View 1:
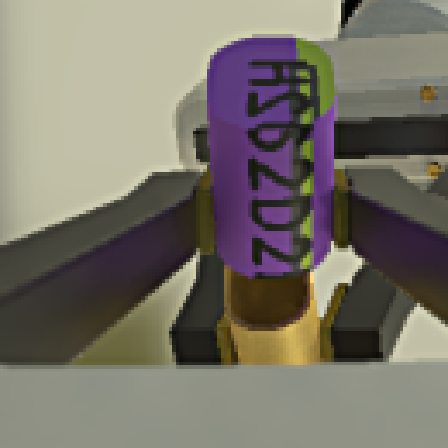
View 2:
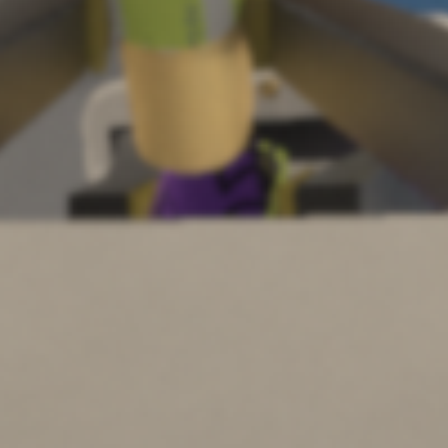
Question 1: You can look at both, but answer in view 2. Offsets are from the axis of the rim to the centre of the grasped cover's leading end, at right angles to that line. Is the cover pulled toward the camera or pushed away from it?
pulled

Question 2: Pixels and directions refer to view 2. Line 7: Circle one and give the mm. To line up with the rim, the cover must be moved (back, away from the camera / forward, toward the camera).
Back, away from the camera, 3.1 mm

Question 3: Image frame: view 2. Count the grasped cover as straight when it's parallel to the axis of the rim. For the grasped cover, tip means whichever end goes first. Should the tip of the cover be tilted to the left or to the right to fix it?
The tip should be tilted to the right.

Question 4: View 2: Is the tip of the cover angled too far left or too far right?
Too far left

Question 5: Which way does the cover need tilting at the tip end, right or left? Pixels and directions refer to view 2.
Right

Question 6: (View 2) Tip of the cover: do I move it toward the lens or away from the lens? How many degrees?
Toward the lens, 9°

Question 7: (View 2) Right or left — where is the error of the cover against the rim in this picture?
Right
